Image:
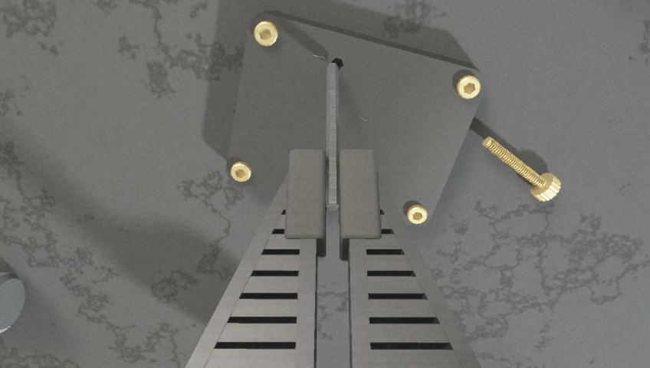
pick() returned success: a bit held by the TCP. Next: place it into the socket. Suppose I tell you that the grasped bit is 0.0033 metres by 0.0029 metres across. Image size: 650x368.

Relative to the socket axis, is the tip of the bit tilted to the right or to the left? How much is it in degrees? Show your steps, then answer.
Tip at x=332, y=66
50 mm back along its center line: x=332, y=190
If it were straight, that would be at x=324, y=124
The difference has a component of 8.3 px to the right
At about 4.61 px/mm, that's 8.3 / 4.61 = 1.8 mm
Its back end leans asin(1.8 / 50) = 2° that way, so its tip points to the left
=> Left, 2 deg
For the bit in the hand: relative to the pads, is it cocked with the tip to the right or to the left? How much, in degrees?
0 deg
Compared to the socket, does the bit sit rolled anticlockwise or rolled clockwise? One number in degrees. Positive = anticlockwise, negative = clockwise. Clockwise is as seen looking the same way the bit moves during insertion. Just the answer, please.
14
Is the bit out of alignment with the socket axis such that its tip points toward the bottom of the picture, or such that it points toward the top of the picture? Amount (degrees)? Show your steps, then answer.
Tip at x=332, y=66
50 mm back along its center line: x=332, y=190
If it were straight, that would be at x=324, y=124
The difference has a component of 71.4 px toward the bottom of the picture
At about 4.2 px/mm, that's 71.4 / 4.2 = 17.0 mm
Its back end leans asin(17.0 / 50) = 20° that way, so its tip points toward the top of the picture
=> Up, 20 deg
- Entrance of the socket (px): x=337, y=64
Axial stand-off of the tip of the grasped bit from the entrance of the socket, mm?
Hard to tell from nearly end-on: roughly 0 to 12 mm. A look from the side would help.
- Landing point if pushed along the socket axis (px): x=332, y=64
